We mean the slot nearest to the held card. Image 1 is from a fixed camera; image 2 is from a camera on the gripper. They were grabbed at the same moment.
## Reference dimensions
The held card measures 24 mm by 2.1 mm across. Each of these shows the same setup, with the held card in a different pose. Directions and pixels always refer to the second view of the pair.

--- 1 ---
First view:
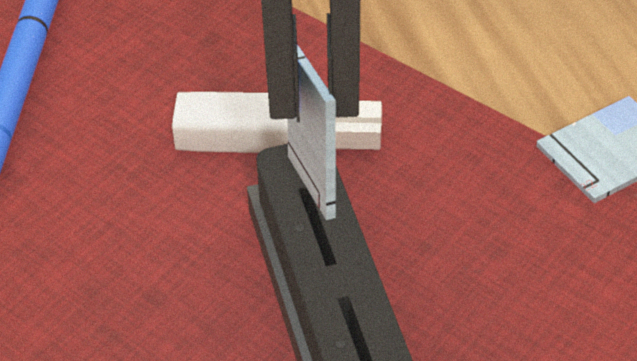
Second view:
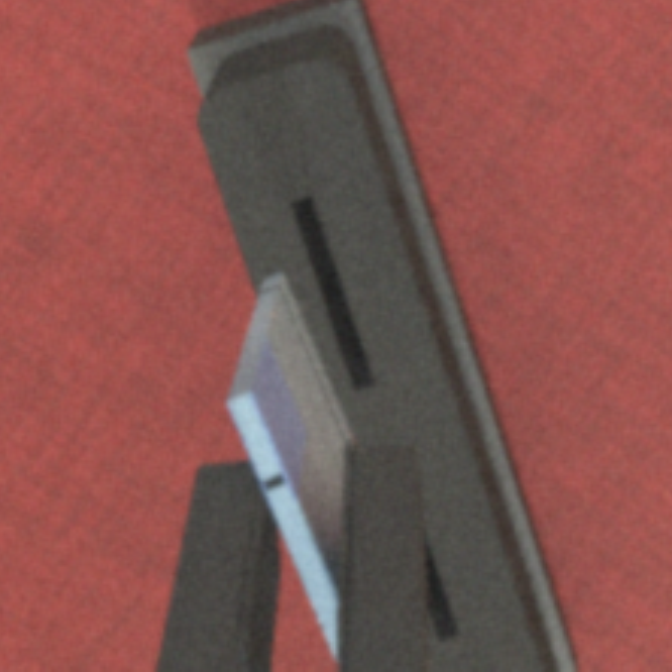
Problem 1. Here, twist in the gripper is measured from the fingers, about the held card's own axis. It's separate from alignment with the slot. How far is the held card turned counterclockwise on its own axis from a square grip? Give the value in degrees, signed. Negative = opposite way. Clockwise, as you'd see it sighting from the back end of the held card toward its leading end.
+20
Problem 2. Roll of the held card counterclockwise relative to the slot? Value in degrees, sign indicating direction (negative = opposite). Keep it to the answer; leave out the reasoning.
+6
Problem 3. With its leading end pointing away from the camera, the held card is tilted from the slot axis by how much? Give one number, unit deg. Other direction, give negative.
+9
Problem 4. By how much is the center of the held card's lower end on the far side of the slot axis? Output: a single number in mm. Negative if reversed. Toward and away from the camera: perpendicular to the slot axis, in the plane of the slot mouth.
+1.8
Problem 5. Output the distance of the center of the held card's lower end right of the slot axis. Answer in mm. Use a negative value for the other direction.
-0.8
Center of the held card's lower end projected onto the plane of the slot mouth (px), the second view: x=325, y=308

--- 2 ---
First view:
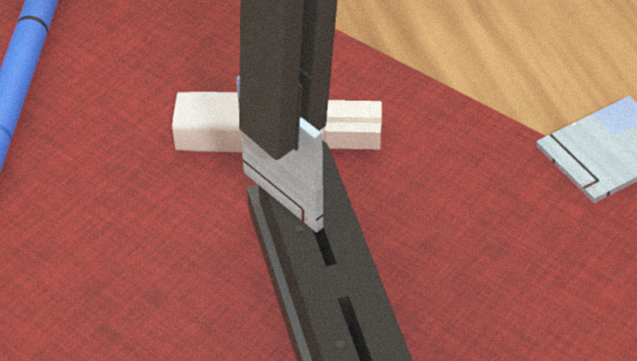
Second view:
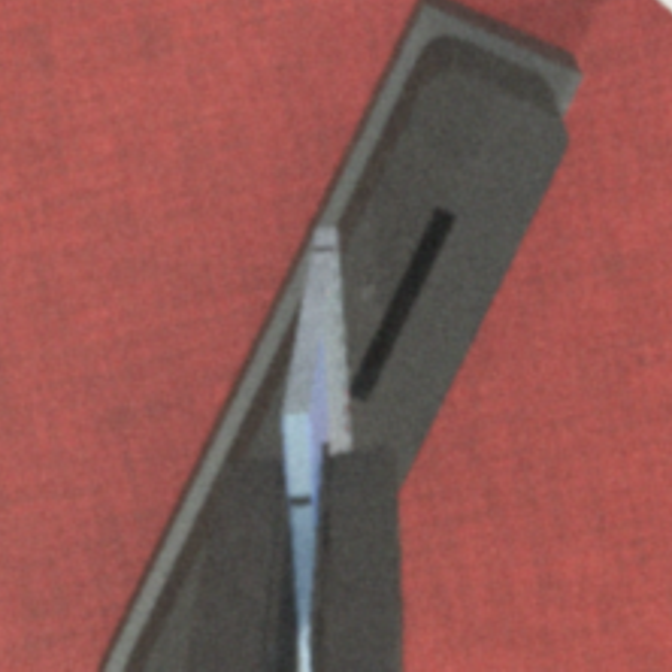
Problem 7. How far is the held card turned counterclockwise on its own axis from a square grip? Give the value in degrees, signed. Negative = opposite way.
0
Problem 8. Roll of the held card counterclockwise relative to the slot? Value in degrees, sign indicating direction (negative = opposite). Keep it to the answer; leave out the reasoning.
+28
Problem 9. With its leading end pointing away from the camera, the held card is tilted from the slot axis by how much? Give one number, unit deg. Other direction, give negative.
-2
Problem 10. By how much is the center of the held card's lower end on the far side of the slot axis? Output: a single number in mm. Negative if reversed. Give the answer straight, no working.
-2.8
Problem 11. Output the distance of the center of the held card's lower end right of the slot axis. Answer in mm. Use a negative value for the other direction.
-7.3
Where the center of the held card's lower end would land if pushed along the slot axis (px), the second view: x=338, y=281

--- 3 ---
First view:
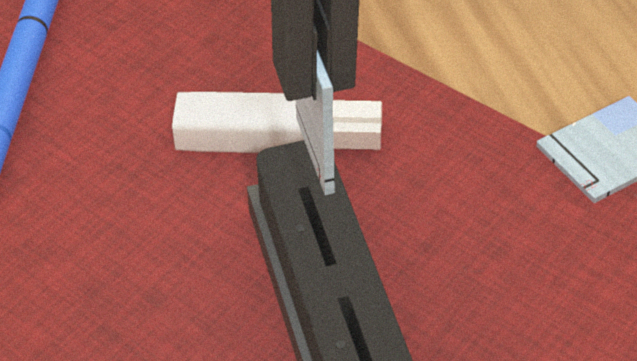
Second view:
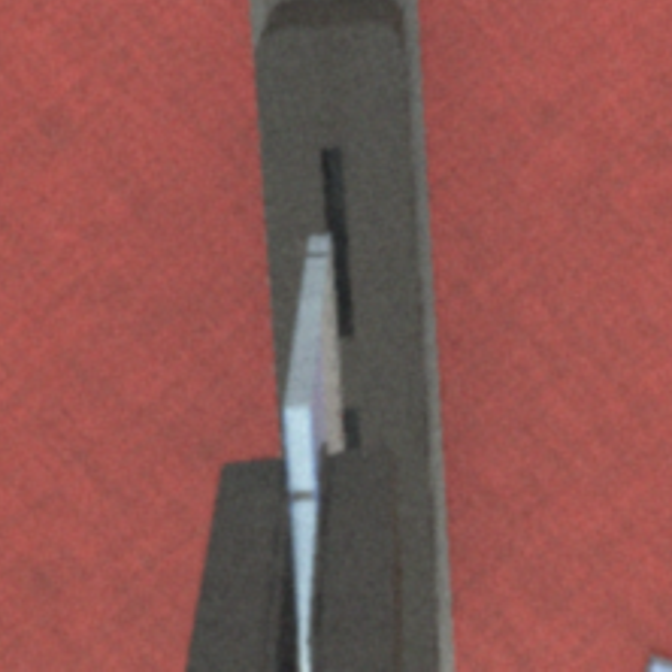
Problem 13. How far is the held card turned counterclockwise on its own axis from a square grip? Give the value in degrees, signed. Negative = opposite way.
0
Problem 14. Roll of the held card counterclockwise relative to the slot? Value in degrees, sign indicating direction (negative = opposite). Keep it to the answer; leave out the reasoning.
0
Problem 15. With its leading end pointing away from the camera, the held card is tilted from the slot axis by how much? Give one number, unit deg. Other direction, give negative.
0
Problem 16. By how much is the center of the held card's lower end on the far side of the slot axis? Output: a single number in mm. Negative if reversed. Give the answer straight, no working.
0.0
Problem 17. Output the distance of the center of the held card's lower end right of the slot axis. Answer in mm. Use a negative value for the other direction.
0.0
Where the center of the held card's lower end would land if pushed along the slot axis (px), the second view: x=337, y=243
